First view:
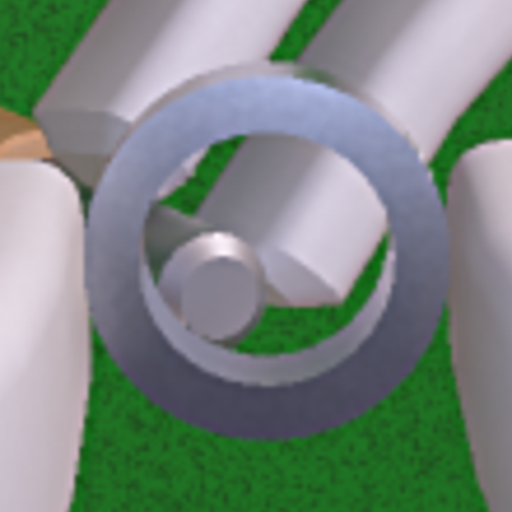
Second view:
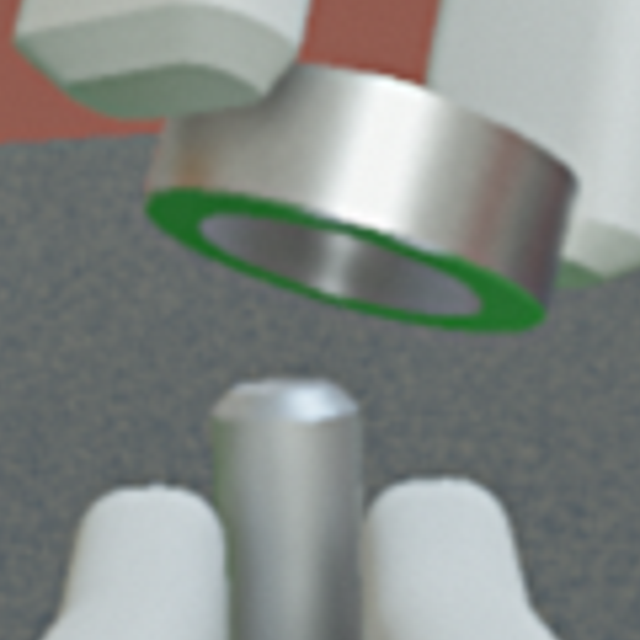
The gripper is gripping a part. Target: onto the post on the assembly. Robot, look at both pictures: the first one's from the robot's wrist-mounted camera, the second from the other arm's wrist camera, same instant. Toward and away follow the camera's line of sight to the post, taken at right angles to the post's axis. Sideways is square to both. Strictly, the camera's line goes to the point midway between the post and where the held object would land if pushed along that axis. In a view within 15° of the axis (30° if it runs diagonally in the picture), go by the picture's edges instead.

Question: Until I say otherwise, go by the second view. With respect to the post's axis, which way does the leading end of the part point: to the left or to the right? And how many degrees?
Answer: 18 deg left
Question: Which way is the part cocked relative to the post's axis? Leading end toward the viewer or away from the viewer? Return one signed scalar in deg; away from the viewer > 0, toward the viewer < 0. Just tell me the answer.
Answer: -16
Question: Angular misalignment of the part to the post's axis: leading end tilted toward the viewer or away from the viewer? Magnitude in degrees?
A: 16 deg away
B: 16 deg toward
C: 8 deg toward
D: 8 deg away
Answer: B
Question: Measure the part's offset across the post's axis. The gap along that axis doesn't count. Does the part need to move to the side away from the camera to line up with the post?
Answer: Yes
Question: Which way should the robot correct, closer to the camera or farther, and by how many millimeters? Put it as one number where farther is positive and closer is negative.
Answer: +4.3 mm
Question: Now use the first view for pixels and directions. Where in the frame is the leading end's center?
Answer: [266, 235]
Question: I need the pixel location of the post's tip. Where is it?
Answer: [220, 297]
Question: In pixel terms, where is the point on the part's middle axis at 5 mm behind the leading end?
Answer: [266, 251]
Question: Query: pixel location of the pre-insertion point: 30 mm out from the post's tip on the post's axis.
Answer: [434, 407]
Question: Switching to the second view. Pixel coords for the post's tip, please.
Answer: [283, 387]
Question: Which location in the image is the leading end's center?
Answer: [340, 267]
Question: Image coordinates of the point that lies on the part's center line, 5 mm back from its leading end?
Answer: [366, 179]
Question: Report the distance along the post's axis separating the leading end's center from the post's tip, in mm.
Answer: 6.8
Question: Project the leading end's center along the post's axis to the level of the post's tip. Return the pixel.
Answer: [345, 393]
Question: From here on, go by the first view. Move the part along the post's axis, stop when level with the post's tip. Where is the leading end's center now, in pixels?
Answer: [223, 216]
